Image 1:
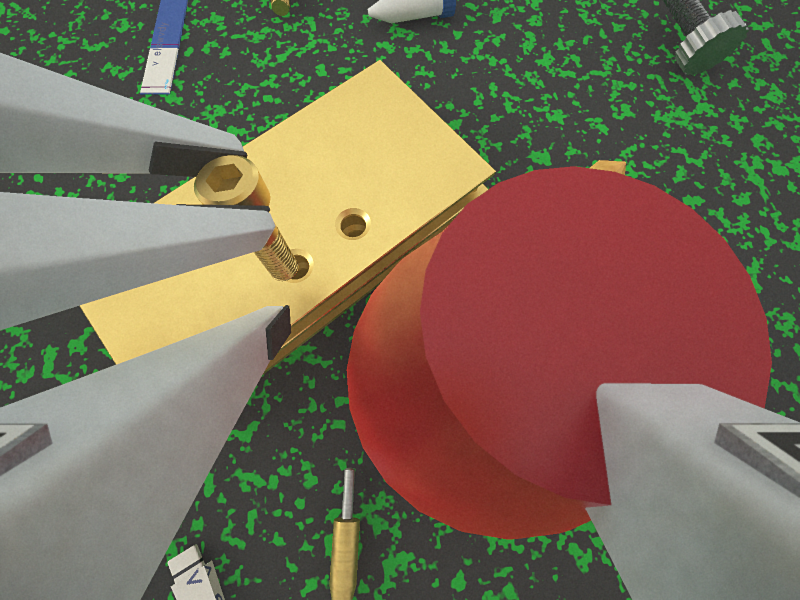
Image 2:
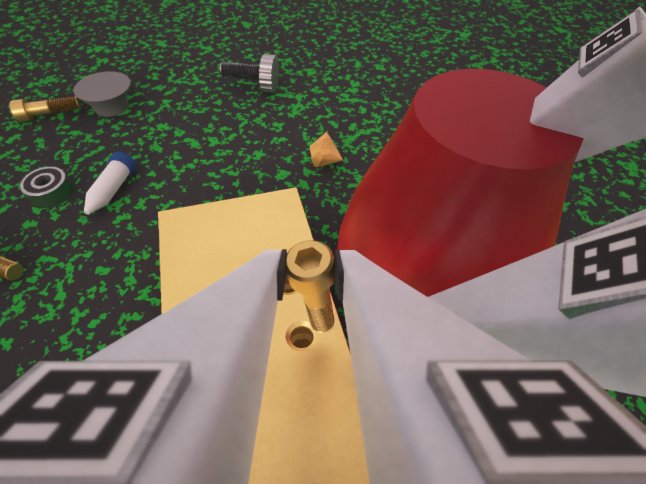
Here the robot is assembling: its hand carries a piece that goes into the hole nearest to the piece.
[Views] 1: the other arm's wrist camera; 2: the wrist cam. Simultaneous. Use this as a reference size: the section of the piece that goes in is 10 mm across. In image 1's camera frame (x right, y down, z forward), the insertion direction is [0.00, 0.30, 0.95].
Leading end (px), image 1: (284, 268)
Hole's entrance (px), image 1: (295, 265)
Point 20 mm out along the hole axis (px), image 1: (280, 243)
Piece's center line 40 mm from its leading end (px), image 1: (234, 192)
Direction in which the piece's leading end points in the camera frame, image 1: [0.05, 0.40, 0.92]
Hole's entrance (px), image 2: (301, 335)
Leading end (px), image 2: (322, 321)
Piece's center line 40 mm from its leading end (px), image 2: (310, 268)
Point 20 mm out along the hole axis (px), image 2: (301, 315)
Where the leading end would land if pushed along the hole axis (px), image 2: (321, 340)
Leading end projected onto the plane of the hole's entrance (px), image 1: (297, 287)
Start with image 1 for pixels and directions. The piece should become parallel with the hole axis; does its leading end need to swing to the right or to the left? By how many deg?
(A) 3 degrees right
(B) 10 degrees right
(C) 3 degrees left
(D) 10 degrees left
C
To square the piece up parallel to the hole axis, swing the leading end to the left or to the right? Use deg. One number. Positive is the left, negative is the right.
3
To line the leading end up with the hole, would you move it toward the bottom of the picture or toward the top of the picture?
Up
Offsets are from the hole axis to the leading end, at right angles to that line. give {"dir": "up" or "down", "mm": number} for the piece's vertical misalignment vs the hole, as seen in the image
{"dir": "down", "mm": 8.8}
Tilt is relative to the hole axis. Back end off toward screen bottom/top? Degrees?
Toward screen top, 6°
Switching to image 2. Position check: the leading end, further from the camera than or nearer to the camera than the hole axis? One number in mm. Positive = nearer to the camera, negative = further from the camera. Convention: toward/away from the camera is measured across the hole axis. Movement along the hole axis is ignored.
2.1
